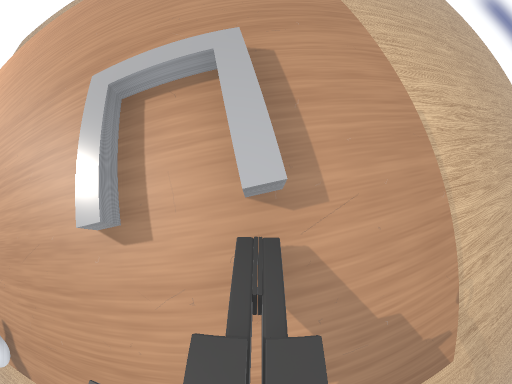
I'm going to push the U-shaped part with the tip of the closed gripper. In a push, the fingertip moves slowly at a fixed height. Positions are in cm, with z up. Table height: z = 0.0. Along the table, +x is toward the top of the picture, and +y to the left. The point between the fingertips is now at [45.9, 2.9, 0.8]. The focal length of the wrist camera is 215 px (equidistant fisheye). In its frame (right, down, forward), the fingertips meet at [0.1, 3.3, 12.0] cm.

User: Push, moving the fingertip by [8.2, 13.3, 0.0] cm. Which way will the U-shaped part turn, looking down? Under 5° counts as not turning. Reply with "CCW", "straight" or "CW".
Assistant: CW
